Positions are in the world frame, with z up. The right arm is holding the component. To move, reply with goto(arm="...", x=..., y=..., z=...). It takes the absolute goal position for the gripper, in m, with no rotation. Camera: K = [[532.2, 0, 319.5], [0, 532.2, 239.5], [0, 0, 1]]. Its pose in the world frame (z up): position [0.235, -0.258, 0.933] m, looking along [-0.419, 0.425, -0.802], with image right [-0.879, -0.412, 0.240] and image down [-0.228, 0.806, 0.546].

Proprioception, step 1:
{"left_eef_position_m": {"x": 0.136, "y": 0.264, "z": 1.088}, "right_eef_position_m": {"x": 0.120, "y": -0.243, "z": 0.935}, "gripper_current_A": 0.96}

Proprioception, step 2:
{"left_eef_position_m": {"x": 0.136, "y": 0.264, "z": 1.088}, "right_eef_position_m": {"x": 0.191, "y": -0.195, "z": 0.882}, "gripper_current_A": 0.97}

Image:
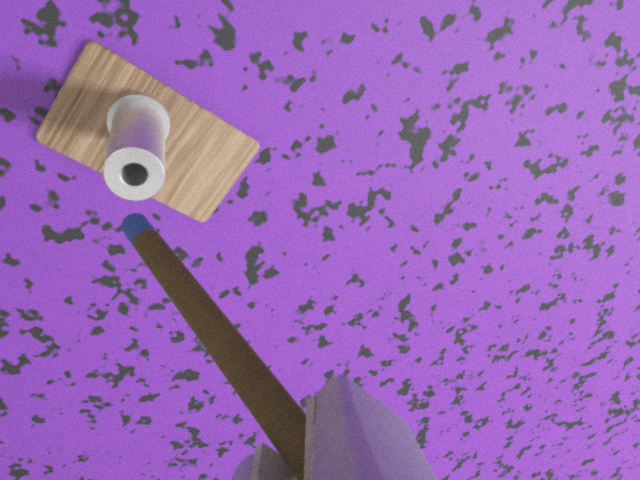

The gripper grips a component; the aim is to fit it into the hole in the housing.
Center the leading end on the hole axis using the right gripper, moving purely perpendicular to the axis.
goto(arm="right", x=0.192, y=-0.198, z=0.882)
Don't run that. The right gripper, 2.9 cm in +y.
goto(arm="right", x=0.191, y=-0.166, z=0.882)
